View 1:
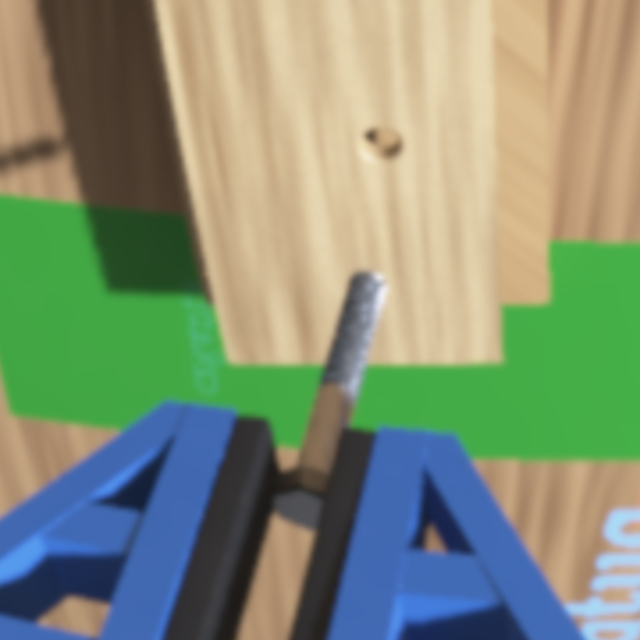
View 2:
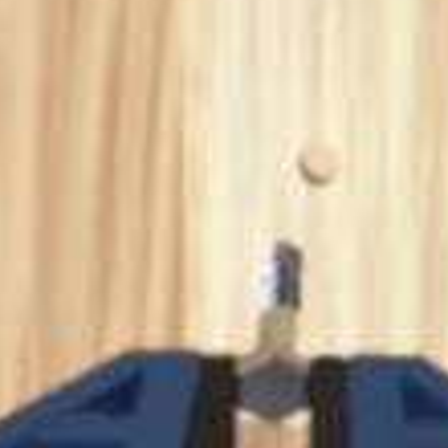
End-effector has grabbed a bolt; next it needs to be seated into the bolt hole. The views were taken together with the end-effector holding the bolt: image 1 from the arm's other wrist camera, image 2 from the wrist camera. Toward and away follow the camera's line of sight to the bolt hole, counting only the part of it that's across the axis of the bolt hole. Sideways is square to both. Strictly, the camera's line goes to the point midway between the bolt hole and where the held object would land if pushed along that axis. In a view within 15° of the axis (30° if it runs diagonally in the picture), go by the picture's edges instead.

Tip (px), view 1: (367, 282)
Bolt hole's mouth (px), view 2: (320, 165)
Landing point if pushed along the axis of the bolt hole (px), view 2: (319, 177)

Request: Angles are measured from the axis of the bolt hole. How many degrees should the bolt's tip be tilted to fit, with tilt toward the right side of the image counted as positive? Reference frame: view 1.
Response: -8°

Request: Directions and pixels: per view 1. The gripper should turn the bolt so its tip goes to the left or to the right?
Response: So the tip goes to the left.

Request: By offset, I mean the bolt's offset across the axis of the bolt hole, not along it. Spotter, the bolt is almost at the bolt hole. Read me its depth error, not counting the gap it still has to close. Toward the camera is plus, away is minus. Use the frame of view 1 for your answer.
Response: +1 mm

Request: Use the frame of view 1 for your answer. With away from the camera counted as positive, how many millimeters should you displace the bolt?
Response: 1 mm
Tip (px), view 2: (284, 257)
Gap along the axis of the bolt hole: 19 mm
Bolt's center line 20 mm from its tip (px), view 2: (274, 373)
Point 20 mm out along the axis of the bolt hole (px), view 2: (283, 246)
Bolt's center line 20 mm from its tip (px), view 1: (313, 480)
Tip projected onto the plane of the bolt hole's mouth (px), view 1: (380, 135)
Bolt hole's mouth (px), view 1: (380, 145)
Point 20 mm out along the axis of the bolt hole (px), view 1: (367, 298)
